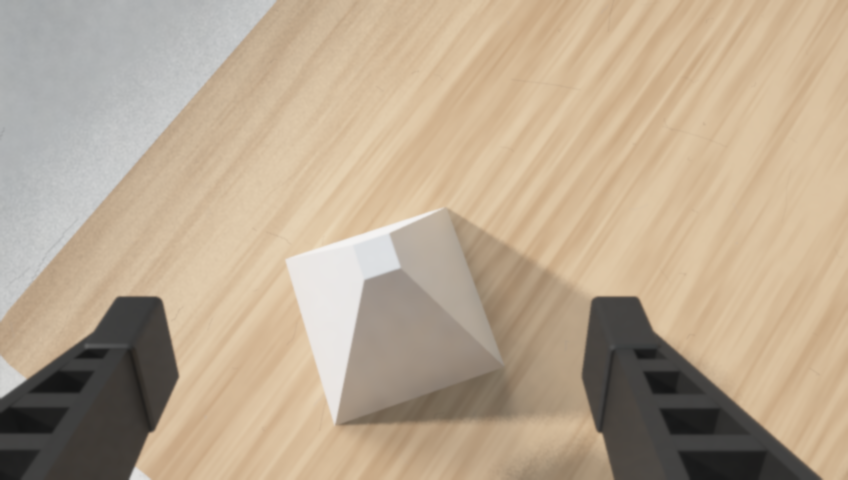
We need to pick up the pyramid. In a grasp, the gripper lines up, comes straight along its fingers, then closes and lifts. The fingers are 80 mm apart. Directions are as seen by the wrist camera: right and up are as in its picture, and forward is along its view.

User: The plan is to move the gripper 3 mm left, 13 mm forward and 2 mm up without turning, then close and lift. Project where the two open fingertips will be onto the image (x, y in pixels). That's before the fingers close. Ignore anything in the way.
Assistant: (181, 323) and (559, 323)

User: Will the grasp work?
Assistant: No.

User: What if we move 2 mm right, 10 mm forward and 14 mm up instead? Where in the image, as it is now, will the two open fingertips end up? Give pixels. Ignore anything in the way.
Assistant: (199, 264) and (586, 264)

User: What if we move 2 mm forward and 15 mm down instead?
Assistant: (176, 411) and (582, 411)
